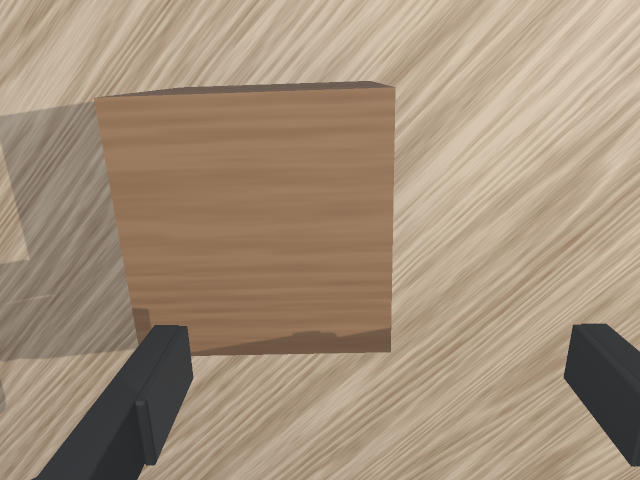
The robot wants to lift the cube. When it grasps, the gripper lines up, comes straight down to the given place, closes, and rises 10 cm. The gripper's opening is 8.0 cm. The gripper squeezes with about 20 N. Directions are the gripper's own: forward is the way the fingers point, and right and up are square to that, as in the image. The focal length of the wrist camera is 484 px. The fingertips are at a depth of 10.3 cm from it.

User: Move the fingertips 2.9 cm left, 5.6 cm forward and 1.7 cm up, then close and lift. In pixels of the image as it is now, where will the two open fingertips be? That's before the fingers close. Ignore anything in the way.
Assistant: [140, 207] and [396, 205]

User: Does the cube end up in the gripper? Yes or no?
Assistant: Yes
